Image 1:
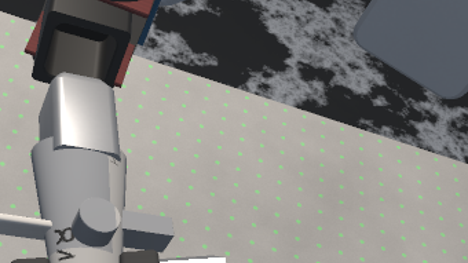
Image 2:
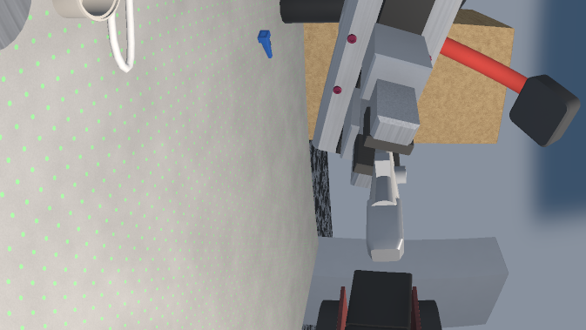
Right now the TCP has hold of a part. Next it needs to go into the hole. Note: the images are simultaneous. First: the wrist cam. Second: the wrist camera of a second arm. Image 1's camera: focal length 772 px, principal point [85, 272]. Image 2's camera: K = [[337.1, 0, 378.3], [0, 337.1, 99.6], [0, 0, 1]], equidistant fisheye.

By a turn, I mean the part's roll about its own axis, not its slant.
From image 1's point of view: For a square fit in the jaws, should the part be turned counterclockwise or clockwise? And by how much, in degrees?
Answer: 20° counterclockwise
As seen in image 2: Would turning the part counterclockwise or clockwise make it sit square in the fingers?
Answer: clockwise
